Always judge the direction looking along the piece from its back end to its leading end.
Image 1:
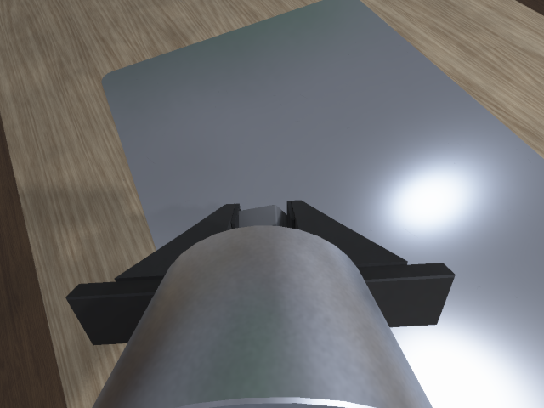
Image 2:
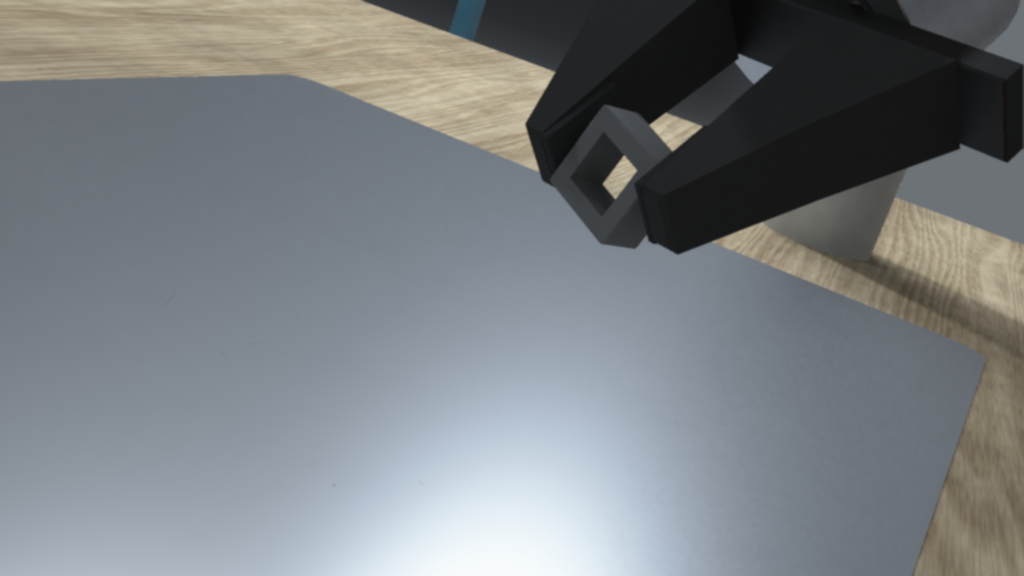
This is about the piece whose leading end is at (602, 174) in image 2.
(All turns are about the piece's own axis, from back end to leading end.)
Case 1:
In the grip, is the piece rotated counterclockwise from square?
Yes
